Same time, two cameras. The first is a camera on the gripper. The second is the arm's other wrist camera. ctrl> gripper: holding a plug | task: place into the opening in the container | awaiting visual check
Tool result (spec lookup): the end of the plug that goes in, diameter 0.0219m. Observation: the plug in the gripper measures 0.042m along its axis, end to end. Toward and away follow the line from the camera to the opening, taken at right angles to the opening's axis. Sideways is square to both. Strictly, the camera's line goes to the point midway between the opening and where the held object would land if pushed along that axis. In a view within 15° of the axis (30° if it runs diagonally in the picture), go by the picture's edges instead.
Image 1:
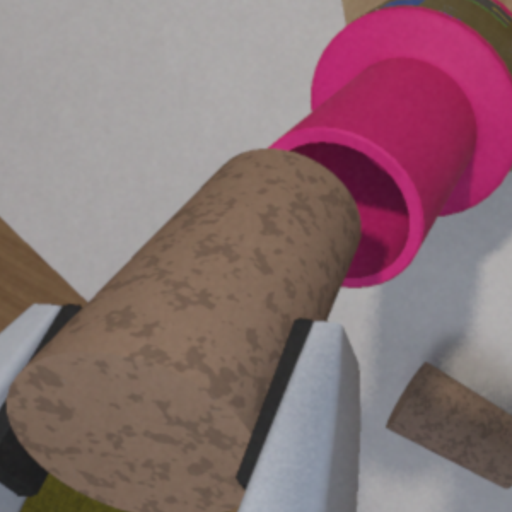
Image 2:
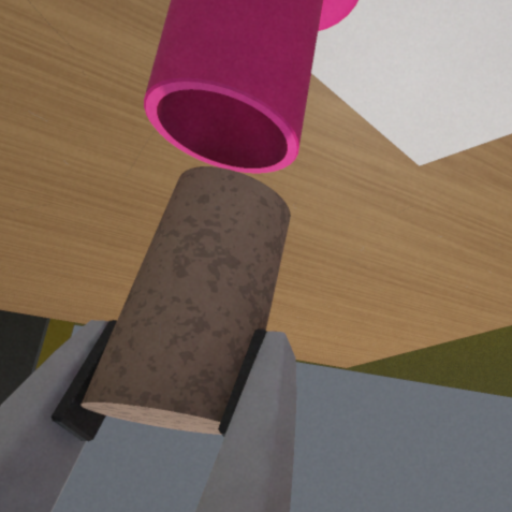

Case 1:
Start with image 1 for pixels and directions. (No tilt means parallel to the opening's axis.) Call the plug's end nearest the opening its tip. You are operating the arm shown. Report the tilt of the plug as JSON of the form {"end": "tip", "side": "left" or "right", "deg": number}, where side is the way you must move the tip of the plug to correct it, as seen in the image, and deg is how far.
{"end": "tip", "side": "right", "deg": 6.2}

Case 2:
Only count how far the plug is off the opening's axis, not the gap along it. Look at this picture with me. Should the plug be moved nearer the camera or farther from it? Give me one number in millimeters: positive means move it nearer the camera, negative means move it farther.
-2 mm

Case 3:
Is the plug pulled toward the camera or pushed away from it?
pulled

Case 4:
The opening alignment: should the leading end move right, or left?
Right

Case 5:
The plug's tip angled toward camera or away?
toward

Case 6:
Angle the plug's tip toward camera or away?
away
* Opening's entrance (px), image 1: [336, 213]
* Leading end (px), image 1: [287, 216]
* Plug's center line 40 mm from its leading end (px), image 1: [146, 430]
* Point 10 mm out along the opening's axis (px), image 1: [312, 242]
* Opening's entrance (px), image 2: [225, 133]
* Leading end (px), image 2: [236, 202]
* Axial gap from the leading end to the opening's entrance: 0.012 m
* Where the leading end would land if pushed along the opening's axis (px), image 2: [246, 149]
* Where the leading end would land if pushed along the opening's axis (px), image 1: [318, 183]
